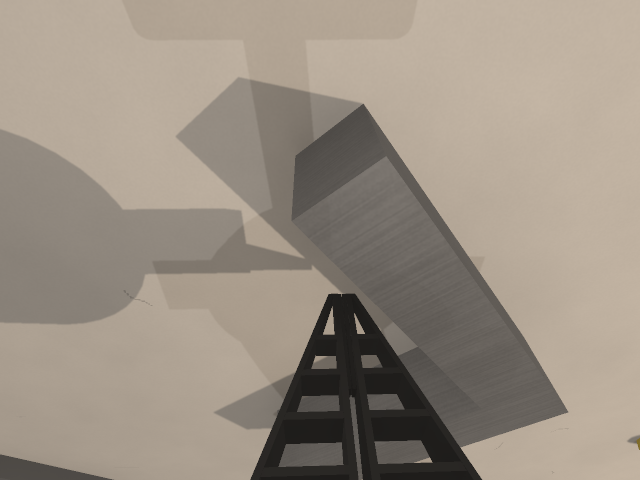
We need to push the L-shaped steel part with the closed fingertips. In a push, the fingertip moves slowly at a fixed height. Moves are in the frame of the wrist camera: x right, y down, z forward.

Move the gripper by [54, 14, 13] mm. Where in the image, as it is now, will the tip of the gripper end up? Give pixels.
[490, 331]

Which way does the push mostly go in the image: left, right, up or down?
right

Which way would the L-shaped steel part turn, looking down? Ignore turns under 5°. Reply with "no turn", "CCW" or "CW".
CW

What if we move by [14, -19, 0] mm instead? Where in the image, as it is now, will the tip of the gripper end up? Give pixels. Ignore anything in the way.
[385, 241]
